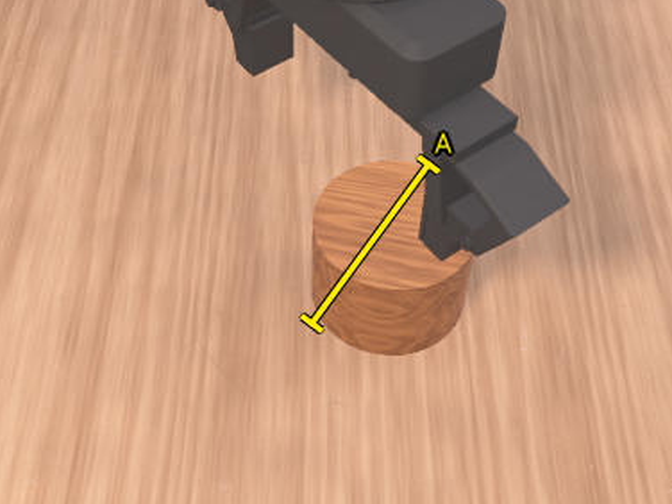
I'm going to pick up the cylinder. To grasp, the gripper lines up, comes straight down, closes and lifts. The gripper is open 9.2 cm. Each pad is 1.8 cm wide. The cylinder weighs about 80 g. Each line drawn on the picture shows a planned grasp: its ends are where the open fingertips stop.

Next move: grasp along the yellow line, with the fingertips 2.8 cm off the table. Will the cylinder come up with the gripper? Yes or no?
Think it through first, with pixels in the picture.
Open fingertips: (311, 323) and (428, 164)
Way in: clear.
The fingers overlap it by 1.6 cm from their tips.
Width at the pads: 6.1 cm
Once gripped, the pads press on it head-on.
Weight: about 80 g
Center of mass: (391, 257), 0.8 cm horizontally from the middle of where it's gripped
The pads can hold that.
Answer: Yes
